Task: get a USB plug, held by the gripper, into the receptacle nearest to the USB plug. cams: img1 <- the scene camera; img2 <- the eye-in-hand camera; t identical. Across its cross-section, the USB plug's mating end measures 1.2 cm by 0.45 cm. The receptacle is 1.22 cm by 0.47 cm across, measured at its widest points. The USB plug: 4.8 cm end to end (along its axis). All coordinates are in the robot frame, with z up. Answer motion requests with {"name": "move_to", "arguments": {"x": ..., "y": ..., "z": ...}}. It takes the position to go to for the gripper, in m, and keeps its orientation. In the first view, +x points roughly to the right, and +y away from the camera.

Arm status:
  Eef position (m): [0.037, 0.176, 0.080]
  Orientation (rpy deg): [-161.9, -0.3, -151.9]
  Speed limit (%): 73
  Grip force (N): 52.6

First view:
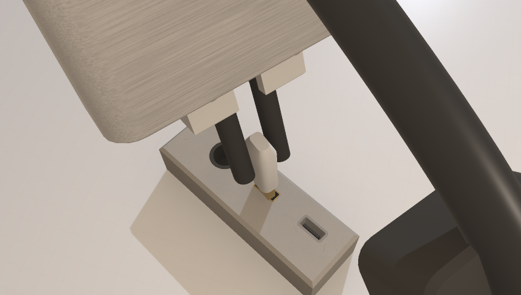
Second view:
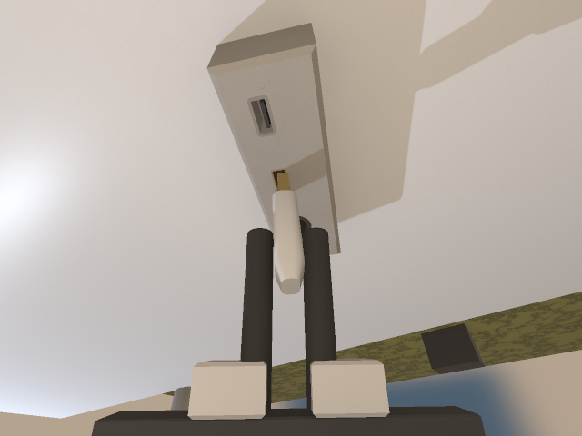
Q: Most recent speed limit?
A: 73%
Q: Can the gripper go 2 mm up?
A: {"name": "move_to", "arguments": {"x": 0.037, "y": 0.176, "z": 0.082}}
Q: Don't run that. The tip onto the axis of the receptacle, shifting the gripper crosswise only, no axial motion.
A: {"name": "move_to", "arguments": {"x": 0.038, "y": 0.176, "z": 0.080}}
